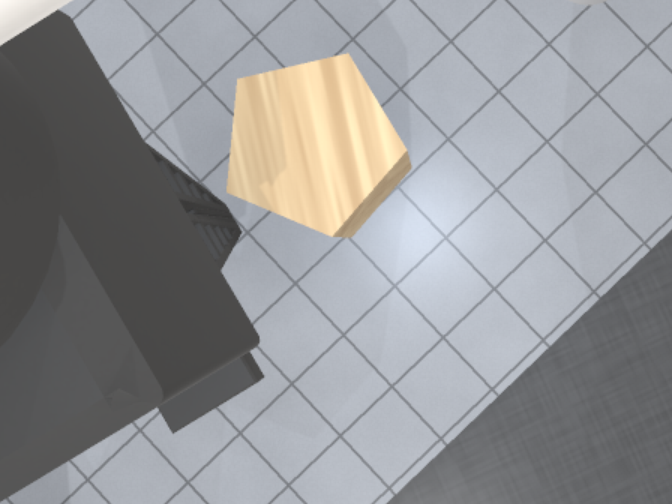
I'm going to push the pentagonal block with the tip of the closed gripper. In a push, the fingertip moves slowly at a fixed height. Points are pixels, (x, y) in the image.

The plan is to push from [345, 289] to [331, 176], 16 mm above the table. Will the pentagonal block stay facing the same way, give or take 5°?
No.
